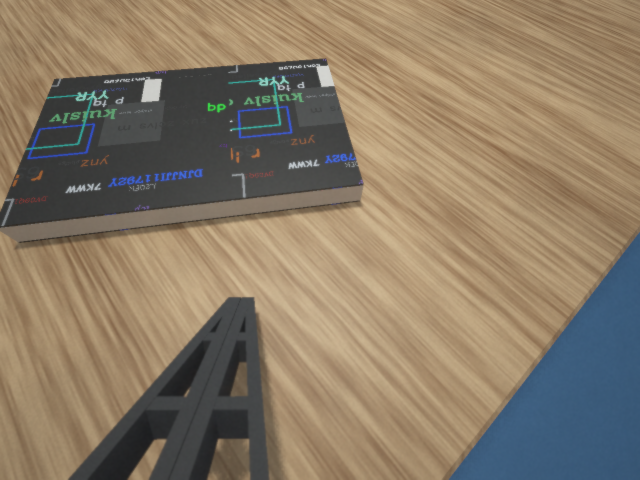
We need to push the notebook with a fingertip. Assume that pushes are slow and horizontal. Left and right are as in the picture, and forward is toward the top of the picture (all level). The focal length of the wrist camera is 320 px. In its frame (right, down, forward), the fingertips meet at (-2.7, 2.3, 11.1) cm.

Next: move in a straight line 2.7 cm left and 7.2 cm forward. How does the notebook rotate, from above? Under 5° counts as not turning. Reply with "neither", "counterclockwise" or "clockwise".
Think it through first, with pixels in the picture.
The push goes from (242, 305) to (202, 153).
In the picture, it goes mostly up.
The center of mass is at (197, 136).
The push's line passes through the center of mass.
Pushing up, through the center of mass, slides it with almost no turn.
Answer: neither
